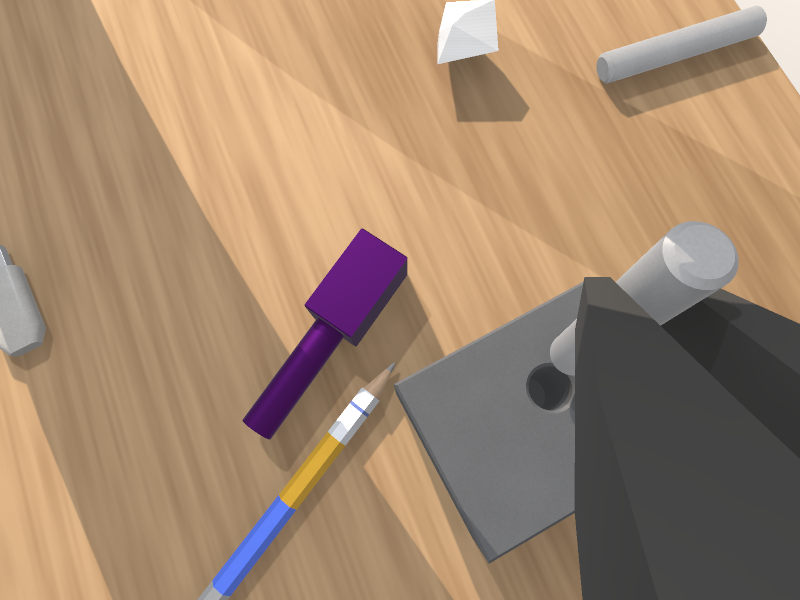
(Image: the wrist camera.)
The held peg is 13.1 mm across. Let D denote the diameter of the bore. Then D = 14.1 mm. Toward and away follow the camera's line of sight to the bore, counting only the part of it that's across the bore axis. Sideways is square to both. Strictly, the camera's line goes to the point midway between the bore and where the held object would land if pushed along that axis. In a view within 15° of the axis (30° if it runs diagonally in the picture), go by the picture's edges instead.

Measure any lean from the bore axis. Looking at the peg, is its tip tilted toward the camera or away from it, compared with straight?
toward
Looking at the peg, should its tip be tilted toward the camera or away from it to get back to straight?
away
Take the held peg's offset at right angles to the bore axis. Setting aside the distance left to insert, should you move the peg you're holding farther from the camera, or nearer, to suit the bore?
Nearer
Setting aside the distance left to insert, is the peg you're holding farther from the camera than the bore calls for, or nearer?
Farther
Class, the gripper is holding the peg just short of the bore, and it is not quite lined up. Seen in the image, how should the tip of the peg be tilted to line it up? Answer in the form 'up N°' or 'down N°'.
up 4°
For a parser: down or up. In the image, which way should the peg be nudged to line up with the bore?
down
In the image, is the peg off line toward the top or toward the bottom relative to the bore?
Toward the top
